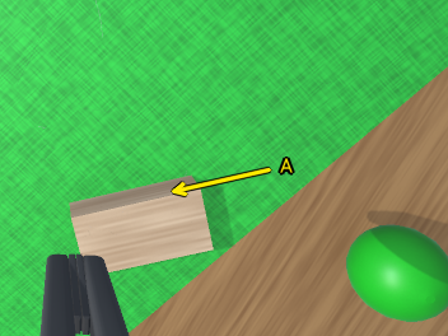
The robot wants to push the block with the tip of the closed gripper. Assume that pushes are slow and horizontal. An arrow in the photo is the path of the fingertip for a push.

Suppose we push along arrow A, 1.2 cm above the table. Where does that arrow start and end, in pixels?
From (269, 169) to (174, 191)

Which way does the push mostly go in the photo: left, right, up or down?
left

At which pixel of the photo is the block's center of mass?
(139, 225)

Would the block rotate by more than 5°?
Yes
